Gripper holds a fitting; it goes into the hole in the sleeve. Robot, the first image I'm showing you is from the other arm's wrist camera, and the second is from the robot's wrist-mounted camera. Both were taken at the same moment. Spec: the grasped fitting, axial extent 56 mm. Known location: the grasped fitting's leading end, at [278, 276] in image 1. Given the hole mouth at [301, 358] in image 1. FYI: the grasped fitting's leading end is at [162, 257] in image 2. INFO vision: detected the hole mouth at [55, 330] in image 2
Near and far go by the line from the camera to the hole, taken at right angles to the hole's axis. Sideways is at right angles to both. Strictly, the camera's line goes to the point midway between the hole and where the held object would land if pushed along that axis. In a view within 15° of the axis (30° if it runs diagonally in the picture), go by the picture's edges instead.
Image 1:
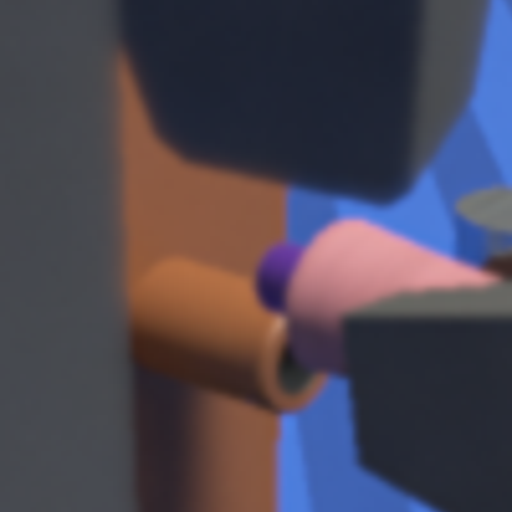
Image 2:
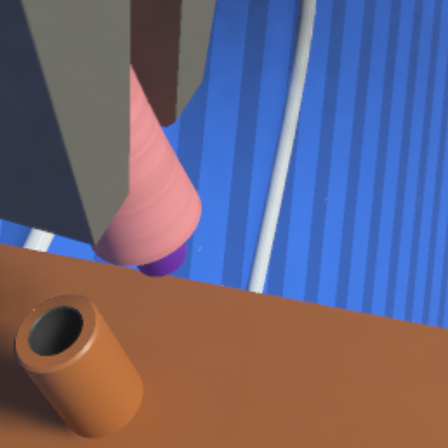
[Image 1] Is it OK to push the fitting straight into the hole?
Not yet. Swing the fitting's back end 2 degrees away from the camera, pivoting on its tip. Shift the fitting 6.5 mm down in the image and 14.6 mm away from the camera. Then push it straight in.
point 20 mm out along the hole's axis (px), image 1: [472, 415]
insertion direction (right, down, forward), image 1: [-0.85, -0.23, 0.48]
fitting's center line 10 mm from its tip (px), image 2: [137, 202]
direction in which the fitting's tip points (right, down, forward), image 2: [0.20, 0.74, 0.64]
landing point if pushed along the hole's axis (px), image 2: [174, 281]
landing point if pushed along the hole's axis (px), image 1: [233, 262]
